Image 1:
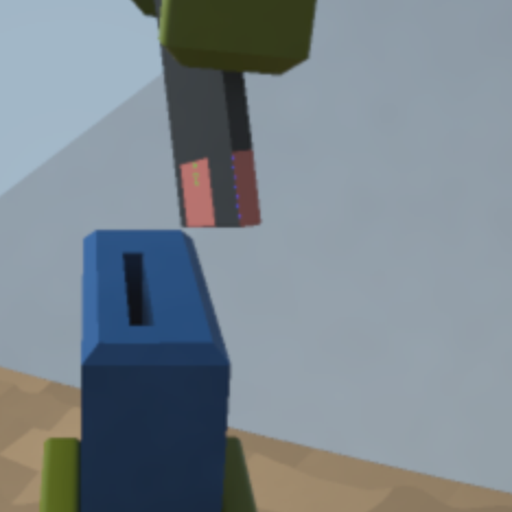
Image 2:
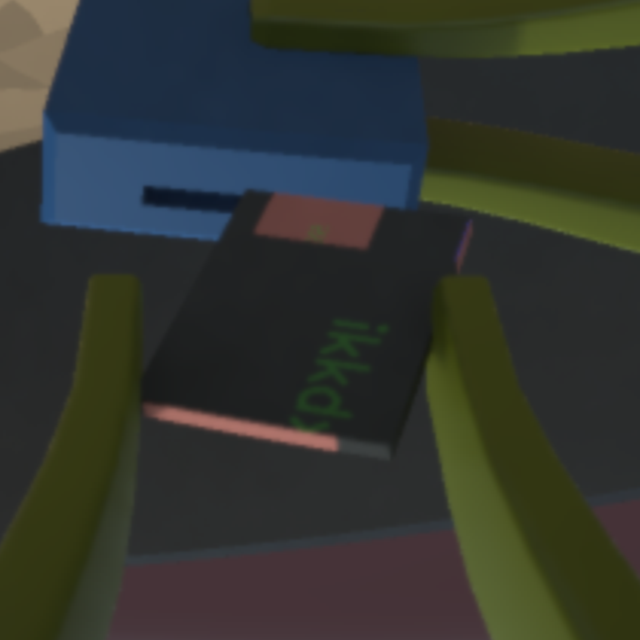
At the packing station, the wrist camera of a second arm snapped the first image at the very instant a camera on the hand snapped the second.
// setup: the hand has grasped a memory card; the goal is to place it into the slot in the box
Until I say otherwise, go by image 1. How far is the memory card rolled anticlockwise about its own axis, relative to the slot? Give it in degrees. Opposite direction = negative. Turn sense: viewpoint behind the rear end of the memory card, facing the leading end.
9

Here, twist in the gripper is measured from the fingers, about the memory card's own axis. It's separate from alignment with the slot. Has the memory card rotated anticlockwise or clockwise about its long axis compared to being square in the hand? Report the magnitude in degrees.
7 degrees anticlockwise

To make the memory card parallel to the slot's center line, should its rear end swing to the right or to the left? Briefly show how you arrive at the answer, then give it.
Leading end at (217,226)
10 mm back along its center line: (206,131)
If it were straight, that would be at (220,133)
The difference has a component of 13.2 px to the left
At about 9.61 px/mm, that's 13.2 / 9.61 = 1.4 mm
Its rear end leans asin(1.4 / 10) = 8° that way, so its leading end points to the right
=> right

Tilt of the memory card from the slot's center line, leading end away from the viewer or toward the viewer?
toward

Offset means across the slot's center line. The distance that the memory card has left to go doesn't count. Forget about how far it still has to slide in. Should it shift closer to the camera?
No
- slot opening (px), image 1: (137,285)
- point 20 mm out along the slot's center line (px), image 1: (139,117)
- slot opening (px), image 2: (252,205)
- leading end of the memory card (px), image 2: (357,209)
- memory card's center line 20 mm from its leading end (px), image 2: (299,339)
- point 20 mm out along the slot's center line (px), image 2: (244,317)
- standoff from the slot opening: 10.5 mm
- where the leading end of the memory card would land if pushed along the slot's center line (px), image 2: (355,155)
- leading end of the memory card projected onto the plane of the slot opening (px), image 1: (213,319)
